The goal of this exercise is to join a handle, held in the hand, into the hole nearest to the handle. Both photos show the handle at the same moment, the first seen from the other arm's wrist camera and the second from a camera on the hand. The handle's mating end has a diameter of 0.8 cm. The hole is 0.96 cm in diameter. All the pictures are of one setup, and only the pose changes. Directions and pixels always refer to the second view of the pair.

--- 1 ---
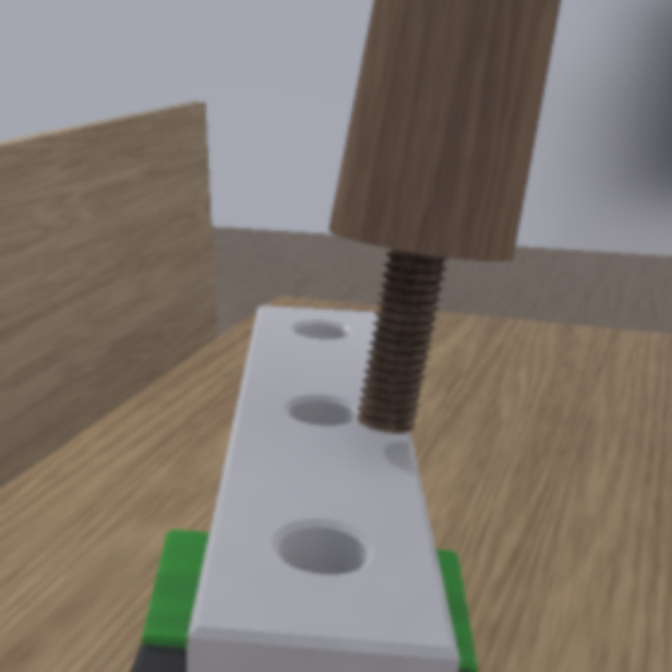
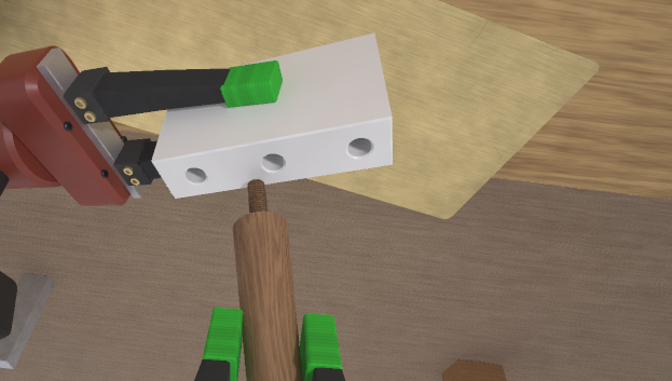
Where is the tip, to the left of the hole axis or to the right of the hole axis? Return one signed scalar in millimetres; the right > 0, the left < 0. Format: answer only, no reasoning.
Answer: -7
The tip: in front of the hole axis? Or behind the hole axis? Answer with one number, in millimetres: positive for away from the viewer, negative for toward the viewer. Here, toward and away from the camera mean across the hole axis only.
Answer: 11
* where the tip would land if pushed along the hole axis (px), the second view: (256, 180)

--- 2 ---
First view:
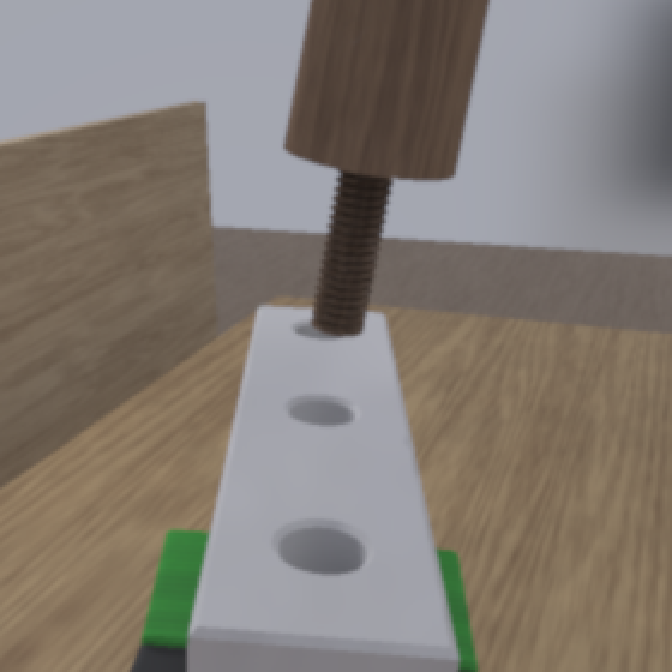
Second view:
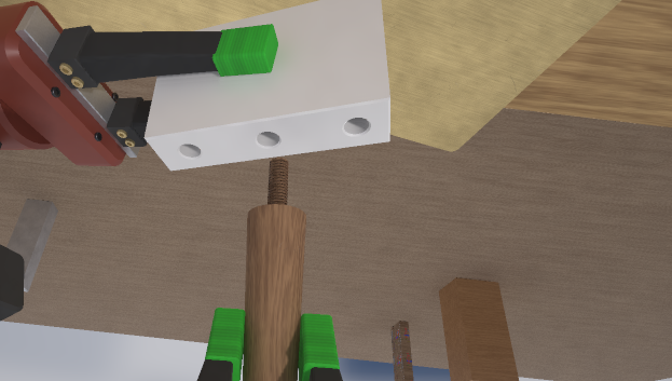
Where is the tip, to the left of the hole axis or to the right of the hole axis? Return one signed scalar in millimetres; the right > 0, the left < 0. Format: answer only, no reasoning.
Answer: 5
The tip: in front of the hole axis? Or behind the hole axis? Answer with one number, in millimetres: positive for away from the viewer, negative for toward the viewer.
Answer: 0
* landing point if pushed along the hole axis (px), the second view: (280, 140)

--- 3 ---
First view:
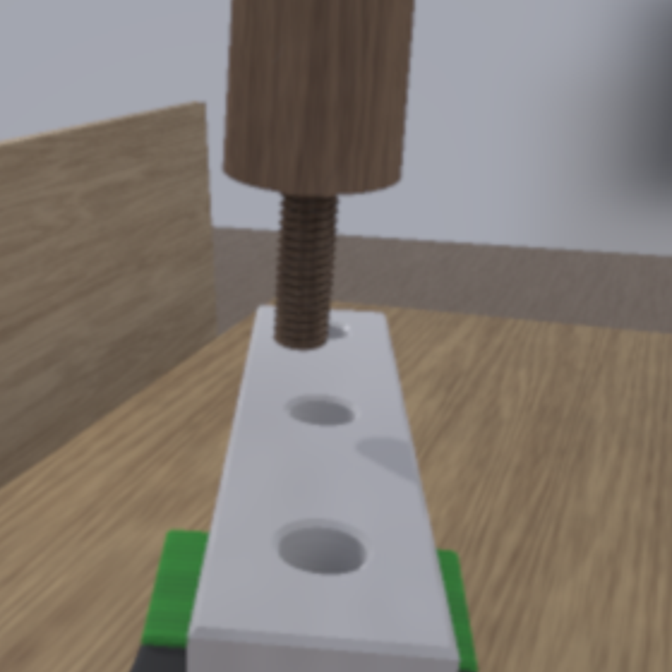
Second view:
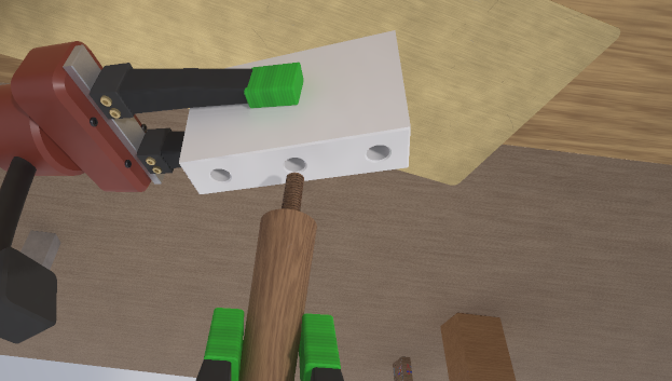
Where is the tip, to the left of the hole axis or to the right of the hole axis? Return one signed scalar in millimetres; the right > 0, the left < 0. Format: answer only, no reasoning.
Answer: 0
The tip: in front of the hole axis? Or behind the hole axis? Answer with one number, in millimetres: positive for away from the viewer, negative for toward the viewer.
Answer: -4
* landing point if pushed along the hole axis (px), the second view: (295, 160)

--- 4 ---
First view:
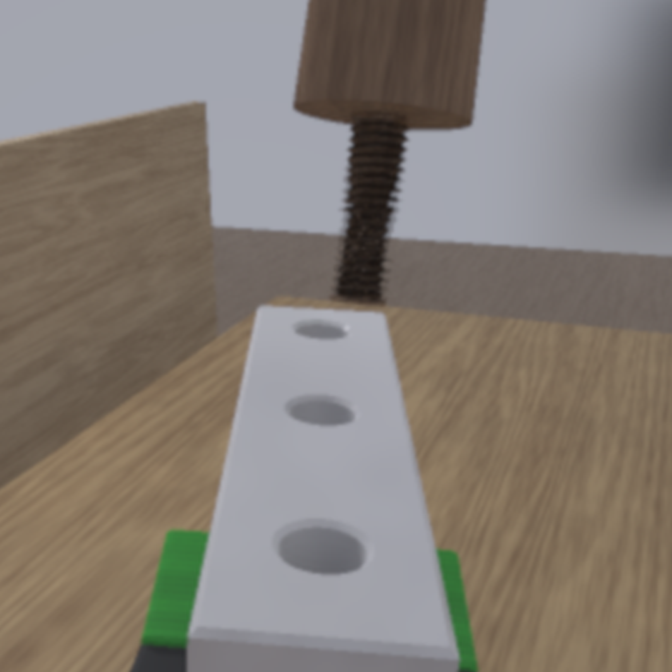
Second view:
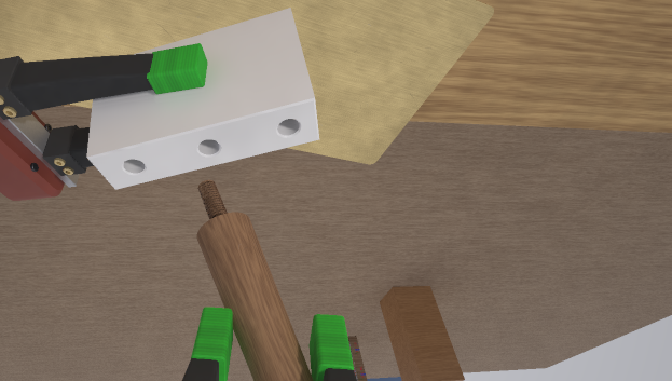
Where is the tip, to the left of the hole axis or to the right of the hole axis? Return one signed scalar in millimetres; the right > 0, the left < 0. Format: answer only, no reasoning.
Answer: -2
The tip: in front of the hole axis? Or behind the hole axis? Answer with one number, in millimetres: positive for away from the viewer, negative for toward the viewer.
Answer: 4
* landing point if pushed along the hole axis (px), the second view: (204, 155)

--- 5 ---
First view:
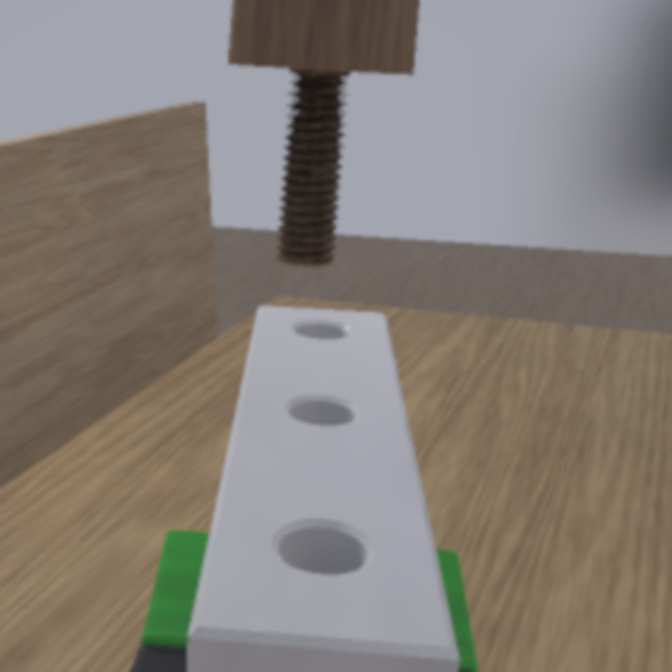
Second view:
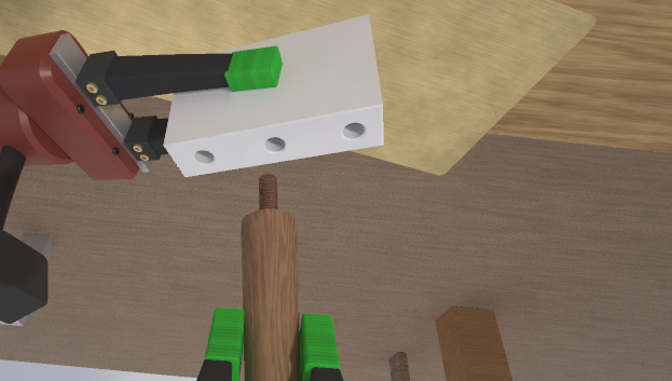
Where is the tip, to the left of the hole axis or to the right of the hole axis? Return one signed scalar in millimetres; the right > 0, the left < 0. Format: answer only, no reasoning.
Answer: -3
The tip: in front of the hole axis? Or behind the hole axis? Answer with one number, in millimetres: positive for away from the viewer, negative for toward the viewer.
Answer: -3
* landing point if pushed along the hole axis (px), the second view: (269, 140)

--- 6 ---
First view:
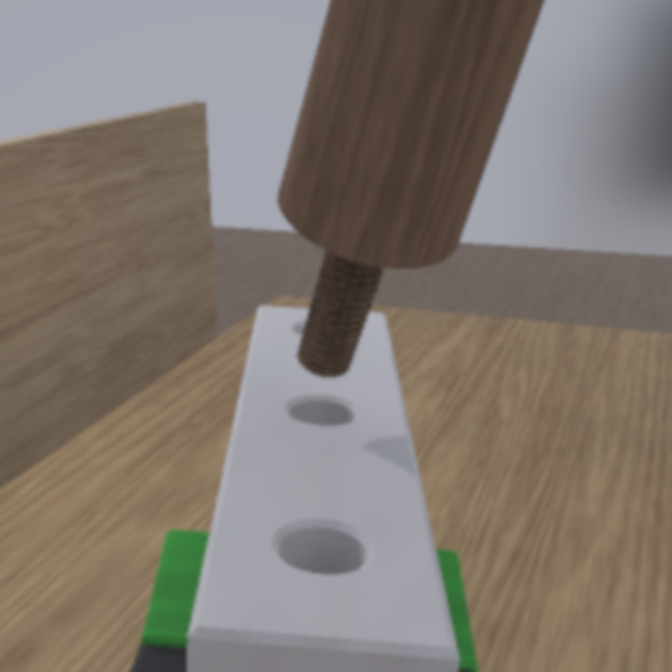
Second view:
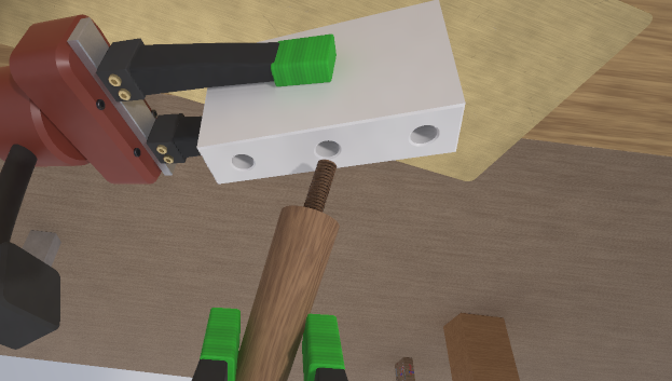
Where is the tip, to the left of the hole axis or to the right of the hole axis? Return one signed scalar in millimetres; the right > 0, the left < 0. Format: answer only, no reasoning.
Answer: 0
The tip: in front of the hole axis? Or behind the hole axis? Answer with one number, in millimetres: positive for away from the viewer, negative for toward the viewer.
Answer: 0
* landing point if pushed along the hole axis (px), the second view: (327, 149)
